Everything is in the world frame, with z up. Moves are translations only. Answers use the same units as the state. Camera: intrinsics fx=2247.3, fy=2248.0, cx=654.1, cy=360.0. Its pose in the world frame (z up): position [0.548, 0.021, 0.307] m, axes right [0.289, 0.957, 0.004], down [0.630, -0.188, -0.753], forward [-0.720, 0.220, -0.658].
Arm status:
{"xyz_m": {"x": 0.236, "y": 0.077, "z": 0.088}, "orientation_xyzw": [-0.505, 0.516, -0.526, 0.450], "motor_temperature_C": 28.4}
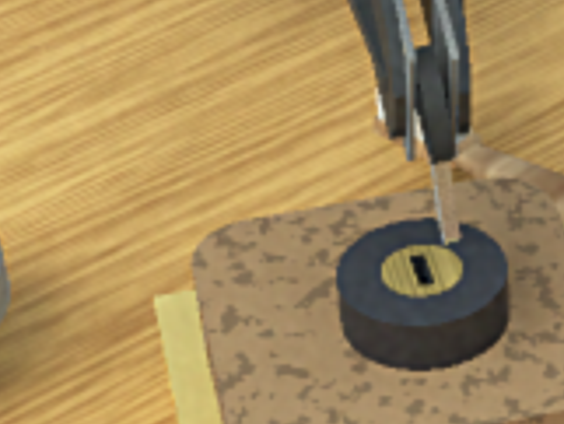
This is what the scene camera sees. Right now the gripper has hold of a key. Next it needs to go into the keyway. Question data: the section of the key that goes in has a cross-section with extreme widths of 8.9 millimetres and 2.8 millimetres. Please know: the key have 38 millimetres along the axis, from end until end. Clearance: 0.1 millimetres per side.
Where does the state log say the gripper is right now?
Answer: {"x": 0.236, "y": 0.077, "z": 0.088}

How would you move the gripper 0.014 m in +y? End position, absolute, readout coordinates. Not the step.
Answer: {"x": 0.236, "y": 0.091, "z": 0.088}
